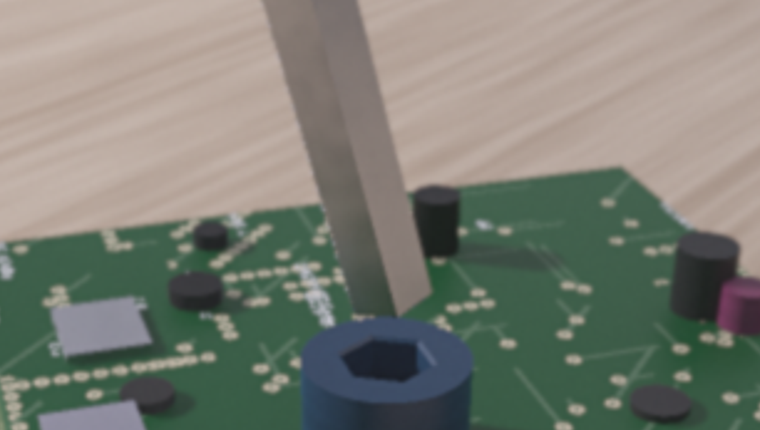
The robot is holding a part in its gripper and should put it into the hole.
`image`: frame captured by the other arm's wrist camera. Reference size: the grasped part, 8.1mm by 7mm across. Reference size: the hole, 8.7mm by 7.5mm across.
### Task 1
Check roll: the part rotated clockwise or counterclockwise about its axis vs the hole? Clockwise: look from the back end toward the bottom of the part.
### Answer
Clockwise
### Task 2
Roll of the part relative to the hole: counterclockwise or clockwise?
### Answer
Clockwise
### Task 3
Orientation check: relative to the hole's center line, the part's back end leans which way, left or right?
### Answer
Left
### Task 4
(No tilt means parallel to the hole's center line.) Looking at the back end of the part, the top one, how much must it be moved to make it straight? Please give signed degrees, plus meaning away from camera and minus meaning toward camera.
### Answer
+7°
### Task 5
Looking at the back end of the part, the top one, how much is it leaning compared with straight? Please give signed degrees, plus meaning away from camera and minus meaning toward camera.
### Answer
-7°
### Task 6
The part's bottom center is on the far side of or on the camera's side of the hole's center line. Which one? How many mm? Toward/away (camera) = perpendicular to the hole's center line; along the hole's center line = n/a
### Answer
Camera's side, 1.3 mm
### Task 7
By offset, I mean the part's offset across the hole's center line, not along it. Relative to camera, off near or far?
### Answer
Near
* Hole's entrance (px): x=386, y=358
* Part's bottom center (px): x=390, y=296
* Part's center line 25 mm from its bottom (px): x=319, y=37
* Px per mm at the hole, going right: 10.9
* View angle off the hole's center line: 60°
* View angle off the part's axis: 57°
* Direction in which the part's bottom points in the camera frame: [0.22, 0.74, 0.64]
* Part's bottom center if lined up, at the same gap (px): x=387, y=289
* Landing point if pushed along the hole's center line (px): x=389, y=365
